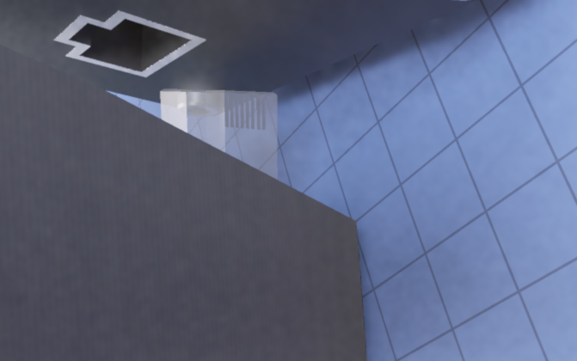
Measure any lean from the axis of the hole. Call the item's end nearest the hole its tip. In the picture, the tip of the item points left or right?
left
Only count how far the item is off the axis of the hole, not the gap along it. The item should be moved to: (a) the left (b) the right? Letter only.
a
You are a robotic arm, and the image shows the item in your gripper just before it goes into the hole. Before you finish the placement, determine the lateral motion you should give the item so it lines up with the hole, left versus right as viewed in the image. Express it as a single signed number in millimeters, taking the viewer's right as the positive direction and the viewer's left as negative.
-8.7 mm
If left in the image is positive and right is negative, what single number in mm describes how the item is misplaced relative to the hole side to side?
-8.7 mm
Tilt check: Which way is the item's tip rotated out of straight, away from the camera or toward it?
The tip is rotated 19° toward the camera.
